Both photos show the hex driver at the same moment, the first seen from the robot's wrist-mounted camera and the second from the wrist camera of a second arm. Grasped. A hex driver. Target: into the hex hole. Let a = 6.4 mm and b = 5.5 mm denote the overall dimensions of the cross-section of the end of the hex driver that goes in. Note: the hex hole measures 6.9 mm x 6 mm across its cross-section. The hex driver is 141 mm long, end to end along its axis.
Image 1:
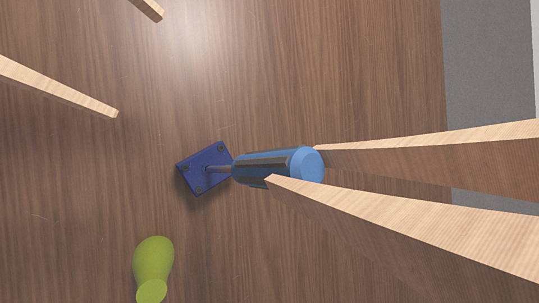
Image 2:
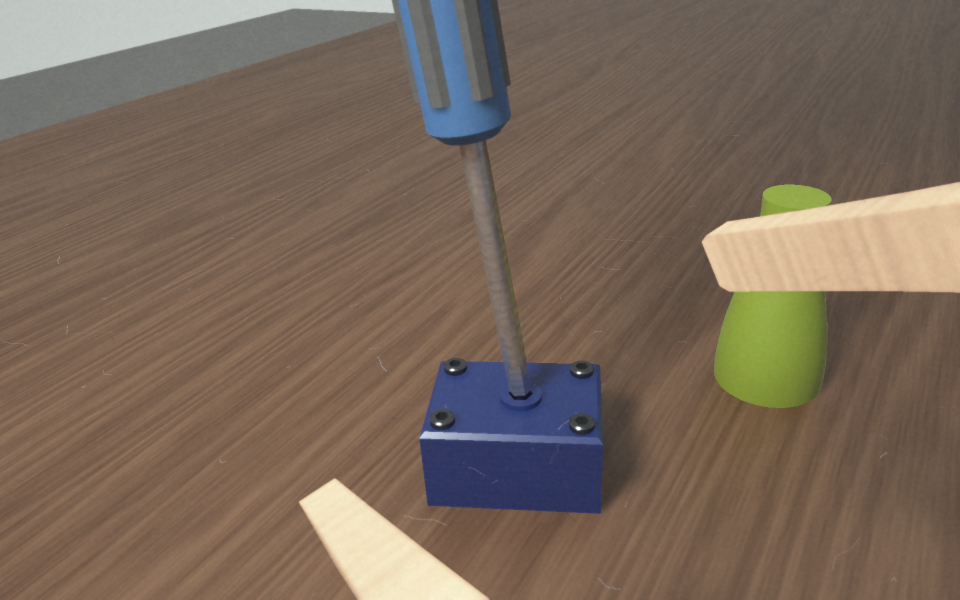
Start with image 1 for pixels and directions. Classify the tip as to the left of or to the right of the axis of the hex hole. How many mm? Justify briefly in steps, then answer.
Tip at (208, 169), hex hole at (208, 168)
Gap along the axis ≈ 0.5 mm
Pushed straight in, it lands at (208, 169)
Its miss has a component of 0.3 px to the right
Scale that way ≈ 1.07 px/mm
Offset = 0.3 / 1.07 = 0.3 mm
Answer: 0.3 mm right

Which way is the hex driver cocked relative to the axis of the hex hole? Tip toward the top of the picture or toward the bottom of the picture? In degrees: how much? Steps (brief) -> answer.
Tip at (208, 169)
50 mm back along its center line: (229, 169)
If it were straight, that would be at (221, 173)
The difference has a component of 4.2 px toward the top of the picture
At about 1.32 px/mm, that's 4.2 / 1.32 = 3.2 mm
Its rear end leans asin(3.2 / 50) = 4° that way, so its tip points toward the bottom of the picture
Answer: 4° down
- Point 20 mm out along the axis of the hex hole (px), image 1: (212, 170)
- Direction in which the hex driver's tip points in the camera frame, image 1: [-0.56, 0.08, 0.83]
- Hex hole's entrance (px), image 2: (520, 393)
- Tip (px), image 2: (520, 390)
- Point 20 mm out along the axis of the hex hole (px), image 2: (518, 333)
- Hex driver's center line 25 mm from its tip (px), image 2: (506, 314)
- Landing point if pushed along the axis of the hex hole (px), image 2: (520, 392)

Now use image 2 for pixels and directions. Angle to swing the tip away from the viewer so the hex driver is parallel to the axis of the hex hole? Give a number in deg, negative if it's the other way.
1

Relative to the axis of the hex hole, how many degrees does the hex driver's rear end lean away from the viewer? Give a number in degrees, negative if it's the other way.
1
